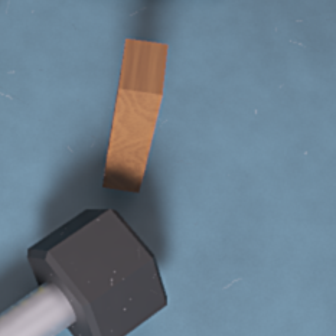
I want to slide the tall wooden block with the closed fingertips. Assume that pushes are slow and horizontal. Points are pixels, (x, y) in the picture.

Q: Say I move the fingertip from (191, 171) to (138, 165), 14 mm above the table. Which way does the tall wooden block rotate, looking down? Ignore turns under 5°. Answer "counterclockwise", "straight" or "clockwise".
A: clockwise
